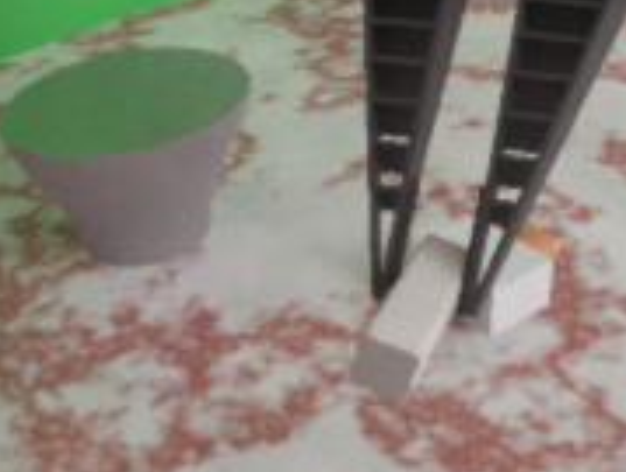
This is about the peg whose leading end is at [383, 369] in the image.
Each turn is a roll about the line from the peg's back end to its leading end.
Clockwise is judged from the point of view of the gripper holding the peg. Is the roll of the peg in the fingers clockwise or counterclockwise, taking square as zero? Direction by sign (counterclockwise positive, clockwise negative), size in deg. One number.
14
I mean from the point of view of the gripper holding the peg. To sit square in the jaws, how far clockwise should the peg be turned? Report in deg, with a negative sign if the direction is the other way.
14
